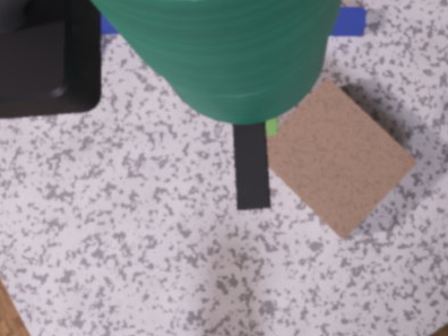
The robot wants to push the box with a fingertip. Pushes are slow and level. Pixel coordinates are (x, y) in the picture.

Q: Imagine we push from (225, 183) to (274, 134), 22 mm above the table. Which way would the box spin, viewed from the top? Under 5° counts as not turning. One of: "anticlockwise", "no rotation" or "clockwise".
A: clockwise
